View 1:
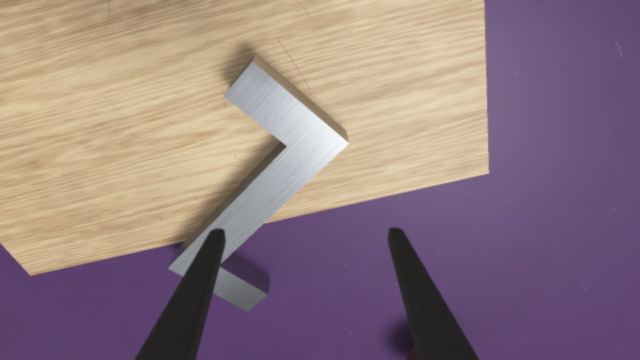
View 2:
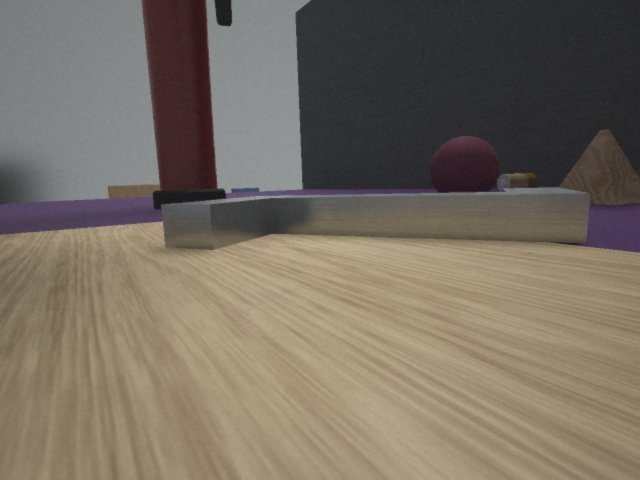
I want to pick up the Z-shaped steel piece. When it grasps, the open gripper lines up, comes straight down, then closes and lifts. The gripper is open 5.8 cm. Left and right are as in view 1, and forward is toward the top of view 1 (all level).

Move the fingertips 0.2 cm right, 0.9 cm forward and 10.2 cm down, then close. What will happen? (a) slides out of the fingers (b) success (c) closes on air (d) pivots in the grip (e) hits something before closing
e

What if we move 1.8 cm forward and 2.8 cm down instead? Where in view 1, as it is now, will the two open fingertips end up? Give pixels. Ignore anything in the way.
(231, 153) and (379, 153)
